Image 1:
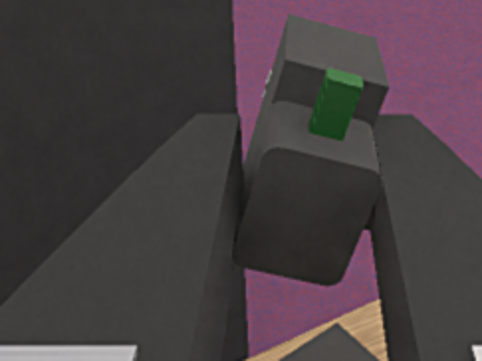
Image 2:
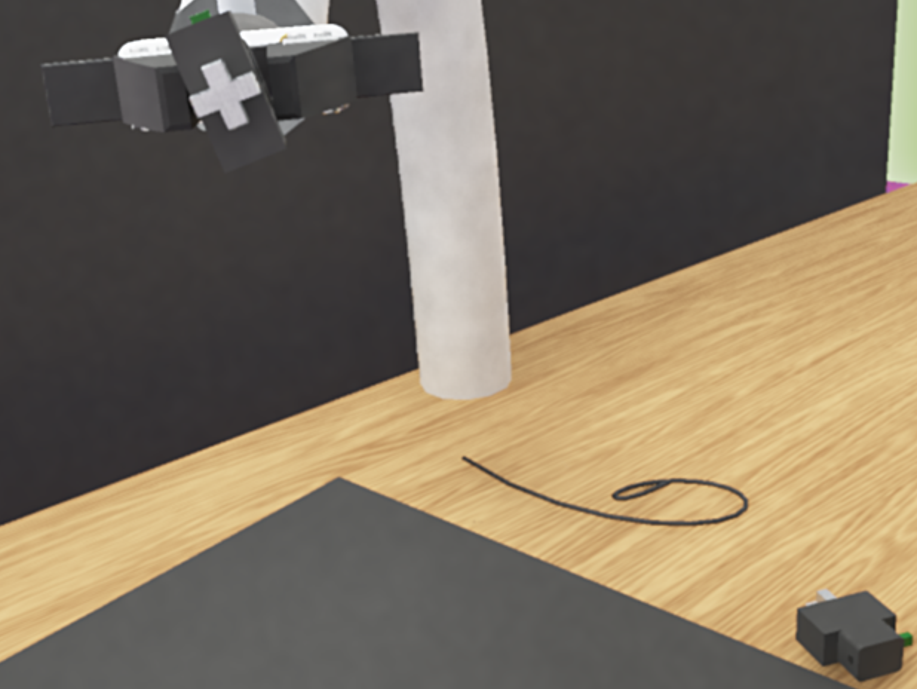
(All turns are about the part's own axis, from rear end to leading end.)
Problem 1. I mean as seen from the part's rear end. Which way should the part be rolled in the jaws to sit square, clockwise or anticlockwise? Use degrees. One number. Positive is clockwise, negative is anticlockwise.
-16.3
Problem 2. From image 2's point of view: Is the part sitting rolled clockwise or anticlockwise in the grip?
anticlockwise
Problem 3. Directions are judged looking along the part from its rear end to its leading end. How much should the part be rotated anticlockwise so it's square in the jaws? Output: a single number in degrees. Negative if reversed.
16.3
